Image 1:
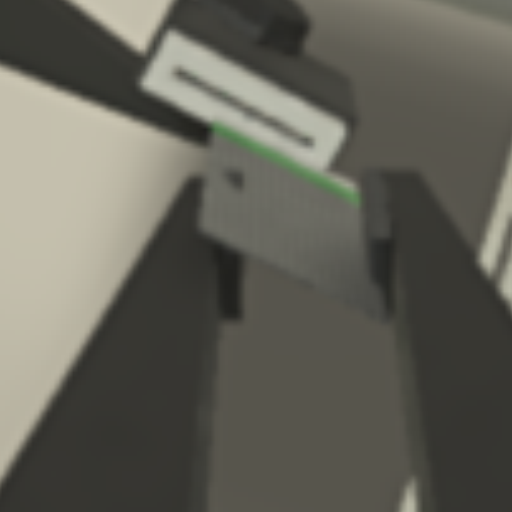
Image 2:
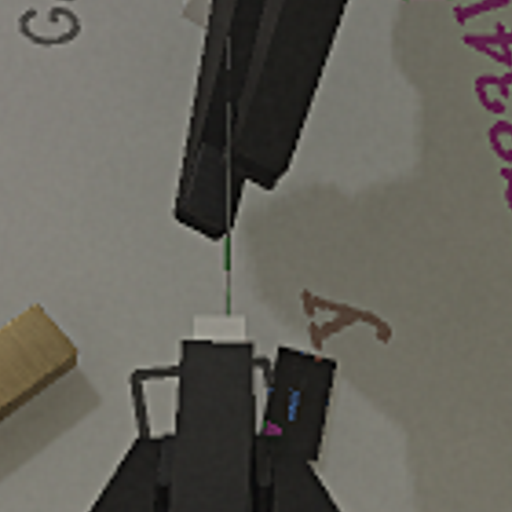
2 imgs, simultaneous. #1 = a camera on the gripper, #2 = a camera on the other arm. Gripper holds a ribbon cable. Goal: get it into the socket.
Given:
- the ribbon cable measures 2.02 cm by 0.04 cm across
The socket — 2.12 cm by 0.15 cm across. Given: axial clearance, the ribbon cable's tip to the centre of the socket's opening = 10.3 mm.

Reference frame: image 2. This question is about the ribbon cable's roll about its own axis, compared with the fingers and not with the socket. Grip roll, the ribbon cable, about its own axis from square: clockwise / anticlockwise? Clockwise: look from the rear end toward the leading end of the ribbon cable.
clockwise

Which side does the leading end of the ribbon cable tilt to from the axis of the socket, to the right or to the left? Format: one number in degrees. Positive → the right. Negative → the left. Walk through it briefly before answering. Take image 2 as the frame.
Leading end at (227, 323)
50 mm back along its center line: (229, 90)
If it were straight, that would be at (239, 89)
The difference has a component of 10.0 px to the left
At about 5.37 px/mm, that's 10.0 / 5.37 = 1.9 mm
Its rear end leans asin(1.9 / 50) = 2° that way, so its leading end points to the right
So: 2

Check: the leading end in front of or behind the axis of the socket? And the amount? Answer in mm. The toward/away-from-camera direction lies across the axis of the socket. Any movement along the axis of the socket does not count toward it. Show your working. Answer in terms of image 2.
Image 2: leading end at (227, 323), socket at (223, 360)
Image 1: leading end at (284, 150), socket at (244, 109)
Let g be the gap along the axis, d the offset away from image 2's camera, and s the offset to the right in image 2
s ≈ 0.3 mm
In image 2 it looks 6.1 mm out along the axis: 0.88 g - 0.47 d = 6.1
In image 1 it looks 5.8 mm across the axis (right is positive): 0.95 d - 0.32 s = 5.8
Solving: g = 10.2 mm, d = 6.2 mm
So: behind, 6.2 mm

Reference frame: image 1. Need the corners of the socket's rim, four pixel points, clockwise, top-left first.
(176, 67), (315, 142), (310, 151), (171, 76)

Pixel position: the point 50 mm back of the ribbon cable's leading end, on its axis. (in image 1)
(294, 267)

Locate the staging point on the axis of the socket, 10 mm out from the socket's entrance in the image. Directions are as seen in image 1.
(242, 127)

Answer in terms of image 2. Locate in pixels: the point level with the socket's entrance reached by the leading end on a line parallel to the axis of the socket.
(224, 378)

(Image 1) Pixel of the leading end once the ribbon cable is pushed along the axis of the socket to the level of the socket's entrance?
(284, 131)

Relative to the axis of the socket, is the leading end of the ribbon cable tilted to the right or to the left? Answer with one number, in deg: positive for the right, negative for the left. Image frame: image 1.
-1
